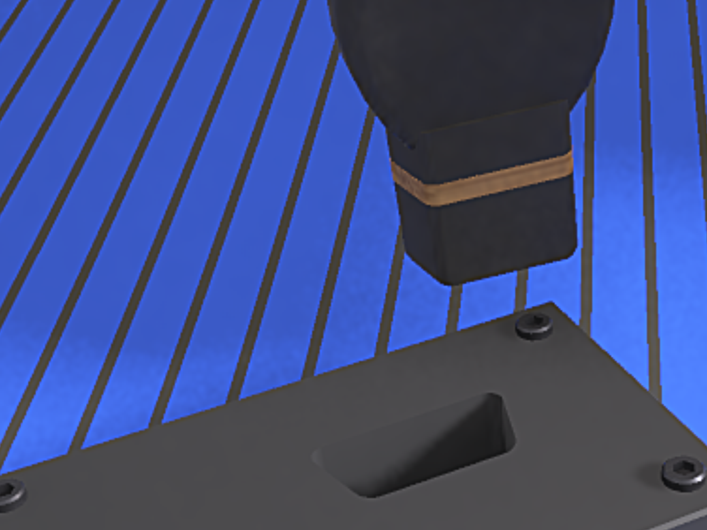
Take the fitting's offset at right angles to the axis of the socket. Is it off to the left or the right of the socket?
right

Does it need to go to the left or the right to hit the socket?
left

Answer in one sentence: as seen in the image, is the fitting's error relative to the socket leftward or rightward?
Its error is rightward.

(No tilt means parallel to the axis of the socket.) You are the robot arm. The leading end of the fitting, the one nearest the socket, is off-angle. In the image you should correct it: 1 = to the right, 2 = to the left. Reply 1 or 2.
2

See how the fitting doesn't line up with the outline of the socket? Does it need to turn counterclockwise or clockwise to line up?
counterclockwise

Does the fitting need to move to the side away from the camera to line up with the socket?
No

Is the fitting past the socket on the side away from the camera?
Yes
